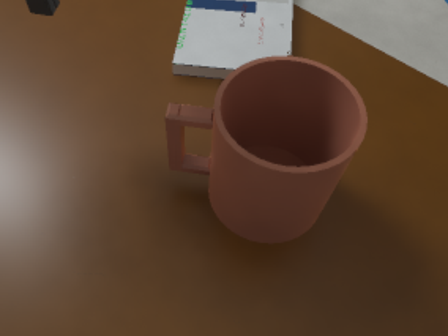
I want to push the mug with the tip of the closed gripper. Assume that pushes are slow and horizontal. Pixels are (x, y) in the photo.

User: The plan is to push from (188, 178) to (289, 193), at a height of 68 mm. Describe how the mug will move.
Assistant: It slides, and turns counterclockwise by about 25° (seen from above).

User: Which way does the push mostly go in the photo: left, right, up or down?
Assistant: right
